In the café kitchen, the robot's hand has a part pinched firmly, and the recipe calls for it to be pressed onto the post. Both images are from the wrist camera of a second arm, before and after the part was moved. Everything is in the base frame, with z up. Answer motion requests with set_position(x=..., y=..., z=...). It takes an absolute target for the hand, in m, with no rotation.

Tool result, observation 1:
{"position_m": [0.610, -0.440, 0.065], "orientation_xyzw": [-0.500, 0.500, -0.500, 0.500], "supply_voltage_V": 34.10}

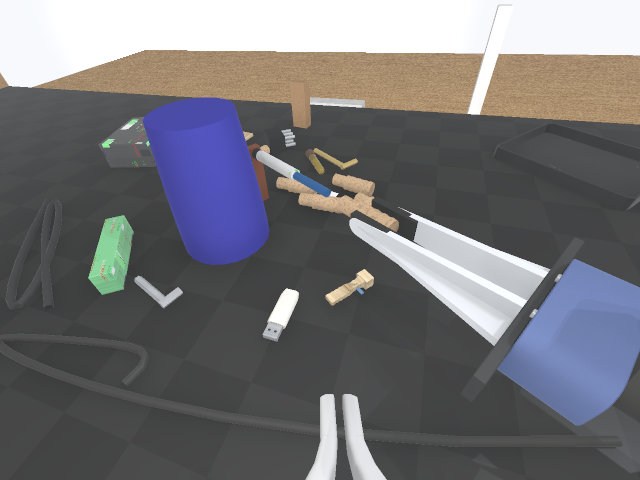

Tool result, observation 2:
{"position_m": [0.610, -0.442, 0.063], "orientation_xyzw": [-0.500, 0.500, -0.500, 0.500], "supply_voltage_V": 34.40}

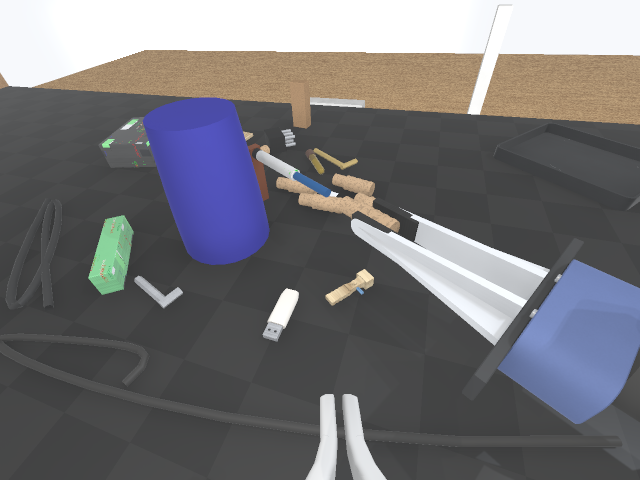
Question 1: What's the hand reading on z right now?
0.063
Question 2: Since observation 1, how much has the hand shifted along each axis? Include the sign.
[0.000, -0.002, -0.002]
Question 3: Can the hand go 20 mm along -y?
set_position(x=0.610, y=-0.462, z=0.063)
